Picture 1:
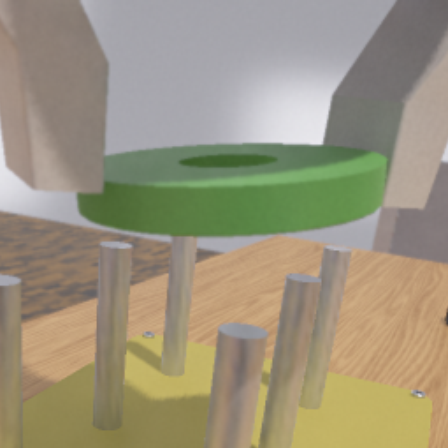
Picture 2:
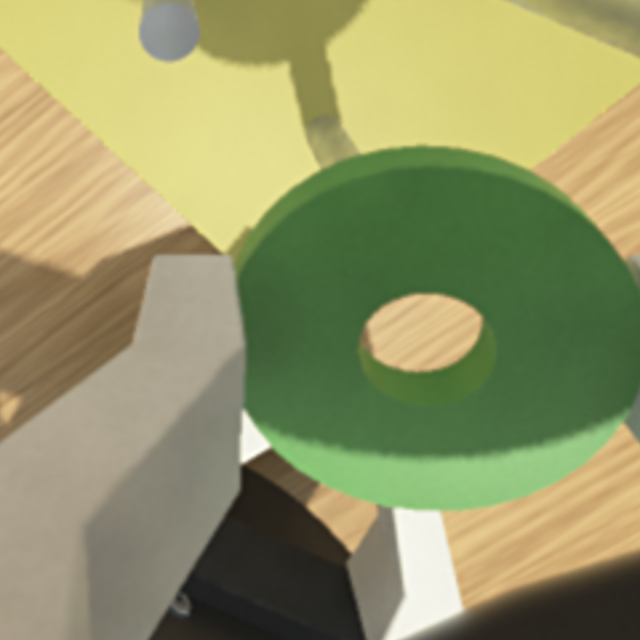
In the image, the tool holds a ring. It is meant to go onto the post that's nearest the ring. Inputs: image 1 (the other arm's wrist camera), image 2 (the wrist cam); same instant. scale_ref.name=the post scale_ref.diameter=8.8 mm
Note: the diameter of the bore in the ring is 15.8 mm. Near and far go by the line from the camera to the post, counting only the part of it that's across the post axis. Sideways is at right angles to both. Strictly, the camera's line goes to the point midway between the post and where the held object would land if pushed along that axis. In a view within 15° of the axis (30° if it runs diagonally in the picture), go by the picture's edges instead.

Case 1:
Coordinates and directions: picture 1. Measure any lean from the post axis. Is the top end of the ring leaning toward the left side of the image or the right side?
Left side
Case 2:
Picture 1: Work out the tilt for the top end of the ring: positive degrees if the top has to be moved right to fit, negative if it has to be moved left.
+7°
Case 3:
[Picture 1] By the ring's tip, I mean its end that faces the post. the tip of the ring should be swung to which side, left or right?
left
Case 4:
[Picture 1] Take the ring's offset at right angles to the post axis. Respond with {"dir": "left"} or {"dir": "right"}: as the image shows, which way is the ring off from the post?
{"dir": "left"}
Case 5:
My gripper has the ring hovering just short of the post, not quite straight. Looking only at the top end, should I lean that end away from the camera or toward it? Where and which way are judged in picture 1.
Away from the camera.
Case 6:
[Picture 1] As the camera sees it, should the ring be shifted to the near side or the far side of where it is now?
the near side
